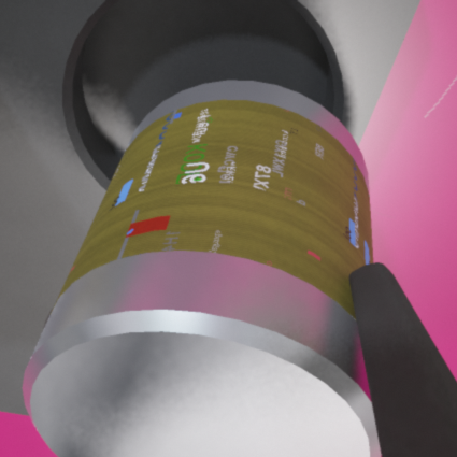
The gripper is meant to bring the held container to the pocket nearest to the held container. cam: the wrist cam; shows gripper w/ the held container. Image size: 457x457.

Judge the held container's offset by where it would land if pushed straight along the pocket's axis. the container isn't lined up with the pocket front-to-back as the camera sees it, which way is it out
back, away from the camera
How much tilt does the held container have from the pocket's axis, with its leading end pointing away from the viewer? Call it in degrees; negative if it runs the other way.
-4
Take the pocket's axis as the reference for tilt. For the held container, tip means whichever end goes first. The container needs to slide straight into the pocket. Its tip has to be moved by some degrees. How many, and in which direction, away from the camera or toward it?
4 degrees, away from the camera.
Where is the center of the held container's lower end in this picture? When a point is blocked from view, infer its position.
(243, 189)
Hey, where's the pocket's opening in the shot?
(202, 114)
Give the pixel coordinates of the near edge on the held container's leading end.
(245, 84)
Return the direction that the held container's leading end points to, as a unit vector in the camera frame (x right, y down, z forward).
[0.17, -0.67, 0.72]
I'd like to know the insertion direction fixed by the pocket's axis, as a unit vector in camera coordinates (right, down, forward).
[0.03, -0.63, 0.78]
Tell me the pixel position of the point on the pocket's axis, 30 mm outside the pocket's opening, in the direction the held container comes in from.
(197, 180)
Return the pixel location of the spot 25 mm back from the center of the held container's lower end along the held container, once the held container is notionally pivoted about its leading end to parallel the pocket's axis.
(245, 254)
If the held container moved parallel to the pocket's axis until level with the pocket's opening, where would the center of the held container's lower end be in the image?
(242, 159)
